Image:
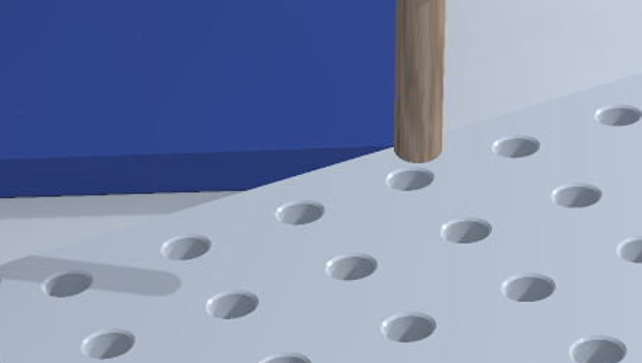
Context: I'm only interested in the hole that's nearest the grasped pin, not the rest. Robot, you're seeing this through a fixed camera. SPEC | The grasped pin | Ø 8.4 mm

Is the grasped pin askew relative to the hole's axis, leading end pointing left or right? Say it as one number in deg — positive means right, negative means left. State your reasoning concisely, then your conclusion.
Leading end at (417, 149)
20 mm back along its center line: (419, 52)
If it were straight, that would be at (409, 45)
The difference has a component of 9.0 px right
At about 5.93 px/mm, that's 9.0 / 5.93 = 1.5 mm
Its tail end leans asin(1.5 / 20) = 4° that way, so its leading end points left
=> -4

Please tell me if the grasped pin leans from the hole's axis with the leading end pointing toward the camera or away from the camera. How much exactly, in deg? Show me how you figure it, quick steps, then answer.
If it were straight, the grasped pin would be seen about 62° from end-on
It's seen about 54° from end-on
Its tail end leans 62 - 54 = 8° toward the camera, so its leading end points away from the camera
=> Away, 8°

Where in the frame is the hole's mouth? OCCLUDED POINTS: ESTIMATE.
(408, 326)

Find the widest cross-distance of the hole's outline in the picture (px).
49 px

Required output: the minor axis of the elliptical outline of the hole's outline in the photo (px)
27 px

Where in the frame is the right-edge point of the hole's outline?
(433, 324)

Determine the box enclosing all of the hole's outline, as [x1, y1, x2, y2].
[383, 313, 433, 340]

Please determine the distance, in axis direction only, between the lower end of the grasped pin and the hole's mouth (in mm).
37.6 mm

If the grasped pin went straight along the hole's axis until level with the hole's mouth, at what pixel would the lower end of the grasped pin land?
(431, 328)
